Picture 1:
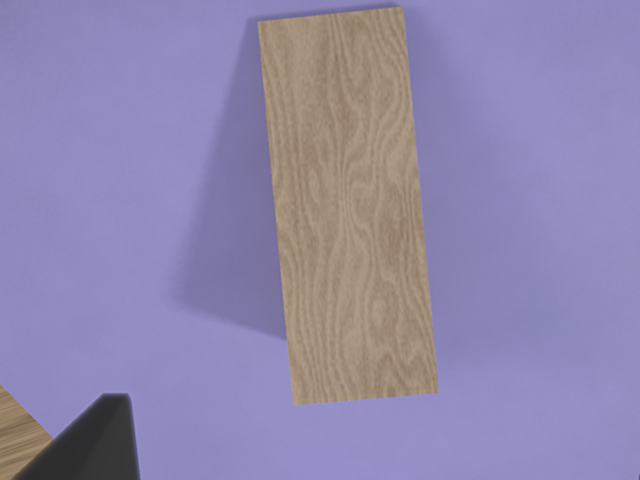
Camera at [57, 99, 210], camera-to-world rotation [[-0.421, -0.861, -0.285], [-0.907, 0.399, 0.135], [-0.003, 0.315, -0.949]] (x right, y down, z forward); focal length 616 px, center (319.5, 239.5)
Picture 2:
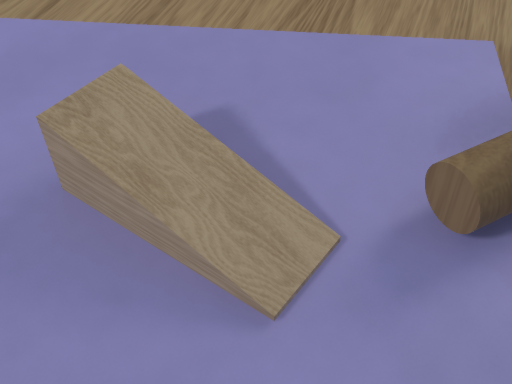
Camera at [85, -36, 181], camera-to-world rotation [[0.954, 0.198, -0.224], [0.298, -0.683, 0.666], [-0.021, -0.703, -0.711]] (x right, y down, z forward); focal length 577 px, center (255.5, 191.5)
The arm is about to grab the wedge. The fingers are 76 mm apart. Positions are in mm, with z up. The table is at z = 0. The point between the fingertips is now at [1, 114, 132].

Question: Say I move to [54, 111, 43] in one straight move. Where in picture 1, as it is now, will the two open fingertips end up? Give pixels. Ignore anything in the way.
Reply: [136, 66] and [429, 64]

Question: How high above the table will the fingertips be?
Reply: 43 mm

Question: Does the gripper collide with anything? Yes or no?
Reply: No

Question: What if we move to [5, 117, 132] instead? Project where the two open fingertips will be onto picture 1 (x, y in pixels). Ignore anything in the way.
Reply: [98, 425] and [613, 423]

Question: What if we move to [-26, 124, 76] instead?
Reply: [218, 399] and [523, 398]

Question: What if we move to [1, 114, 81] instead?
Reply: [197, 301] and [531, 300]
